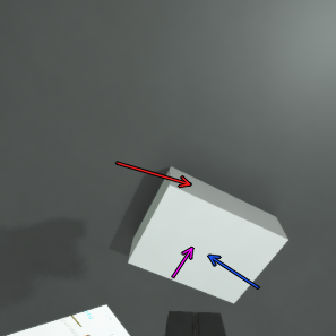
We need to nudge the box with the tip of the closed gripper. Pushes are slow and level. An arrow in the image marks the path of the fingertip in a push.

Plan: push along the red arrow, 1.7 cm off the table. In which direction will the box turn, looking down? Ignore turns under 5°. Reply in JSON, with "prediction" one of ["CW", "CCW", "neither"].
{"prediction": "CW"}
